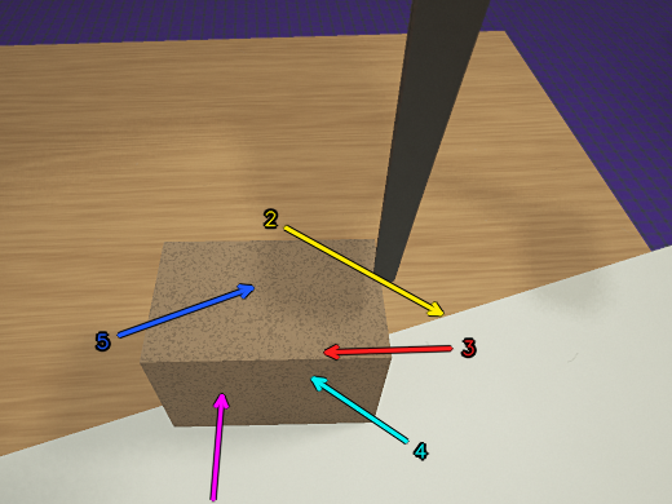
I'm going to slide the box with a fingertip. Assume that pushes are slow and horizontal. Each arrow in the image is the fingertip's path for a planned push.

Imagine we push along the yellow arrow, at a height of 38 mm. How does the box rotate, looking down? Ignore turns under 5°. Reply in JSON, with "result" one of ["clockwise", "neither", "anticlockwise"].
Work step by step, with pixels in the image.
The push goes from (285, 227) to (440, 313).
In the image, it goes mostly right.
The center of mass is at (271, 335). Projected to the push's height, it's at (270, 322).
The push's line passes above the center of mass.
Pushing right, above the center of mass, turns it clockwise.
Answer: {"result": "clockwise"}
